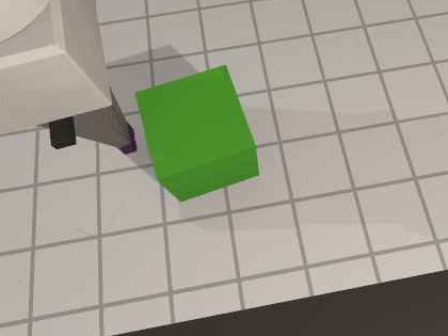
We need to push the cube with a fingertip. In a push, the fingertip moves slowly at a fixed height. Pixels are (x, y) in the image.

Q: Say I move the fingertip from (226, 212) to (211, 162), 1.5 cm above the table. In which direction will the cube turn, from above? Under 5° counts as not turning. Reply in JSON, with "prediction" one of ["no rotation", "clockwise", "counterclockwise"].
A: {"prediction": "no rotation"}
